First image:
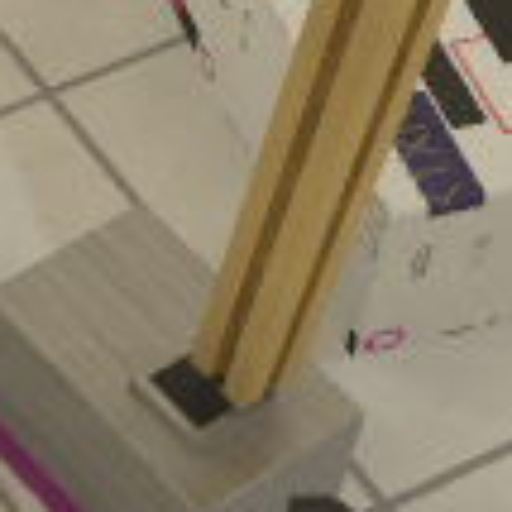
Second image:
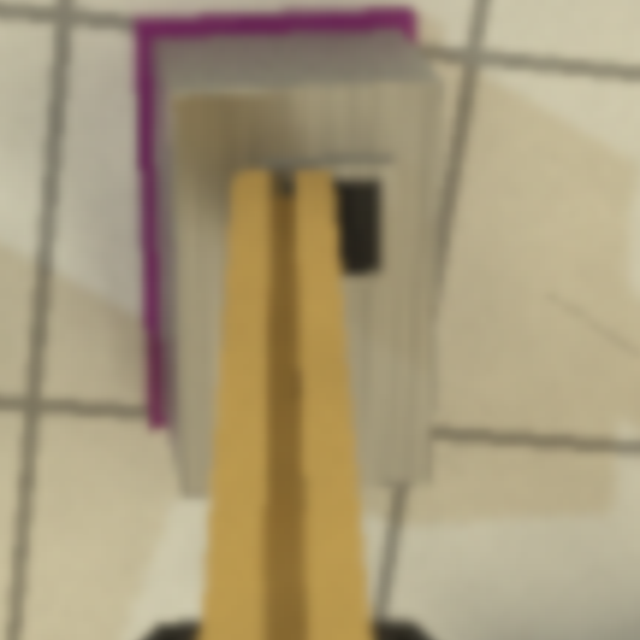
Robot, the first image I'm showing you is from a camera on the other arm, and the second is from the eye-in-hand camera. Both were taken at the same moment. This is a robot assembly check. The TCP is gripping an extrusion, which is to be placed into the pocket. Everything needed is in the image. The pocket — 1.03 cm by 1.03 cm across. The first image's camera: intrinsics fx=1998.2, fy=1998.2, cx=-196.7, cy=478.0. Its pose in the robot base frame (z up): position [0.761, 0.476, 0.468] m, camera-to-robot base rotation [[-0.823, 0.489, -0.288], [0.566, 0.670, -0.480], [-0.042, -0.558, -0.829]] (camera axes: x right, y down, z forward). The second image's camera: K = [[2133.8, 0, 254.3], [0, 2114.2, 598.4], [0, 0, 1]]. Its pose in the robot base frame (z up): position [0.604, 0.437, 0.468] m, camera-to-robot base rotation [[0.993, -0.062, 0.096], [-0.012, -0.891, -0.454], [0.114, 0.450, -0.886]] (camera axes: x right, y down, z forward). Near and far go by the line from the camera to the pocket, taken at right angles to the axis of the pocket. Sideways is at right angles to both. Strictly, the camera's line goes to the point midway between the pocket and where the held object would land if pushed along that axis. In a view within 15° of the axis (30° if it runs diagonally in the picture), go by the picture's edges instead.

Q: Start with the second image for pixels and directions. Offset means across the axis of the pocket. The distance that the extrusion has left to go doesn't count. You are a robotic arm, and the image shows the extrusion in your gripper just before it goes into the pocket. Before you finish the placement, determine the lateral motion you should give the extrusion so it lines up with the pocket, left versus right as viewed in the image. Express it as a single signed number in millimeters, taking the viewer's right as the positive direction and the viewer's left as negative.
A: +4 mm
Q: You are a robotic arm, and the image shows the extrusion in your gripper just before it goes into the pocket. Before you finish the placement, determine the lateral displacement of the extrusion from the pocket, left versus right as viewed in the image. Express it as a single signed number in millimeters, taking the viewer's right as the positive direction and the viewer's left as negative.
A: -4 mm
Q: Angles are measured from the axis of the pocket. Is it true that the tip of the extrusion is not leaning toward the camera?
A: Yes
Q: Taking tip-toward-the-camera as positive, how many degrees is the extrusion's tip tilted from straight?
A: -4 degrees
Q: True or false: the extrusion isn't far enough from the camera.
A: True
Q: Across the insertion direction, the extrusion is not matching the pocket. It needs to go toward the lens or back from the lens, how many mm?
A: Back from the lens, 4 mm.
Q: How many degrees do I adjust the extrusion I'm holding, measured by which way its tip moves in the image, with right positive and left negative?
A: -6°
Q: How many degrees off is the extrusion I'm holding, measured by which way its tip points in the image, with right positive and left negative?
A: 6°
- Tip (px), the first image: [242, 369]
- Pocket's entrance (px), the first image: [202, 385]
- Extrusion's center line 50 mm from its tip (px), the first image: [351, 79]
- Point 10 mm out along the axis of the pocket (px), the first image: [212, 338]
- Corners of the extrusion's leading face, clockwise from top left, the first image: [189, 360], [245, 330], [296, 379], [239, 410]
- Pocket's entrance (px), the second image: [333, 228]
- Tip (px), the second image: [282, 218]
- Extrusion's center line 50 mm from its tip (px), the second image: [284, 388]
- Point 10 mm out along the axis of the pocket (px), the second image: [347, 258]
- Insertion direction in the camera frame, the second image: [-0.11, -0.45, 0.89]
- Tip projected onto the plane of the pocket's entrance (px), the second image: [281, 216]
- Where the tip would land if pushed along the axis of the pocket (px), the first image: [241, 373]
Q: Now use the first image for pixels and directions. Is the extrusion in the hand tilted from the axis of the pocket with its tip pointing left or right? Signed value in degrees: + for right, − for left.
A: -5
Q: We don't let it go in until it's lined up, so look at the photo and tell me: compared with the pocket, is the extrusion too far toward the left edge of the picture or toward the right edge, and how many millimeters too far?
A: Toward the right edge, 5 mm
